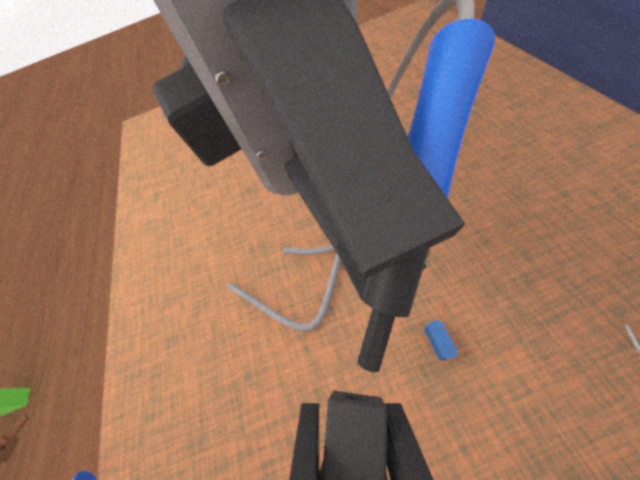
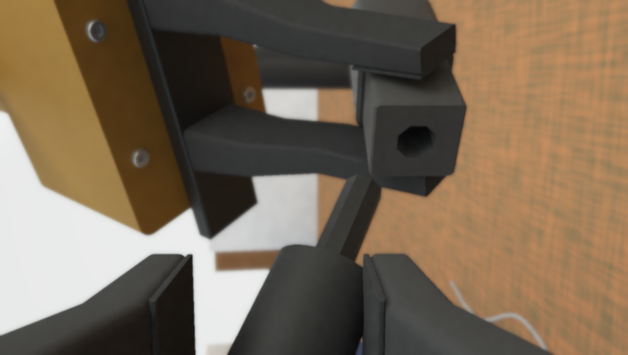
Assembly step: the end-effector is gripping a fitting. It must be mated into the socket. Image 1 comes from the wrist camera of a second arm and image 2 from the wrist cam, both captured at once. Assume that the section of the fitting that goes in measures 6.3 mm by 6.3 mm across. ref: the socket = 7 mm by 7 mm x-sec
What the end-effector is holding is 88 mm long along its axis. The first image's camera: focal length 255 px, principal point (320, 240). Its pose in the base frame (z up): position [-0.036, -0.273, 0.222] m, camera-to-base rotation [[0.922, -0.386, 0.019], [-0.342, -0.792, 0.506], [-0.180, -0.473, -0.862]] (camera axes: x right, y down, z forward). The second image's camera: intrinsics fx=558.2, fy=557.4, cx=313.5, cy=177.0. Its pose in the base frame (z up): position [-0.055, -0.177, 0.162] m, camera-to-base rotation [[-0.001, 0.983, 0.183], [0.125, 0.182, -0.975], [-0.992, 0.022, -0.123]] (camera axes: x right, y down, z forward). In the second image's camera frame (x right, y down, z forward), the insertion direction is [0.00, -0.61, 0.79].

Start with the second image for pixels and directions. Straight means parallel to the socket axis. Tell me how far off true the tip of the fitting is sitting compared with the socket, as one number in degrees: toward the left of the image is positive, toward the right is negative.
-24°
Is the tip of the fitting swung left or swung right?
It's swung right.
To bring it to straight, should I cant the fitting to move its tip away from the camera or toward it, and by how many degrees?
Tip away from the camera, 8°
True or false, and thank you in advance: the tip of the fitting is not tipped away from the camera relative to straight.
True
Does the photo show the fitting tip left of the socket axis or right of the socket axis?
Left
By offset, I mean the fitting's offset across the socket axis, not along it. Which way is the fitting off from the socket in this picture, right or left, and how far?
Left, 10.4 mm
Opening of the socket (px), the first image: (357, 398)
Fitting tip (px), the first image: (368, 365)
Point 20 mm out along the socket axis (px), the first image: (360, 329)
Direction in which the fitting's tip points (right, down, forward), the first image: [-0.26, 0.96, 0.05]
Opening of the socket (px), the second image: (416, 142)
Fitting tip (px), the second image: (364, 187)
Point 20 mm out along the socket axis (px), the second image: (435, 214)
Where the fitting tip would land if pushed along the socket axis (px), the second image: (360, 153)
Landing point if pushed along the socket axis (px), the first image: (366, 407)
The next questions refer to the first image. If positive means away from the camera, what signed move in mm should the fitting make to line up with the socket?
+10.0 mm
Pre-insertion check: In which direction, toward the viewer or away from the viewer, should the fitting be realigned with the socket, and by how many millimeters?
Away from the viewer, 10.0 mm
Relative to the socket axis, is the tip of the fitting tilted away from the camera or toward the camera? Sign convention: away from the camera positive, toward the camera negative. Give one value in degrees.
+22
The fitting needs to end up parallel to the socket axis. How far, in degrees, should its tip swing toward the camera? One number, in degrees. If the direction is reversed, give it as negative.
+22
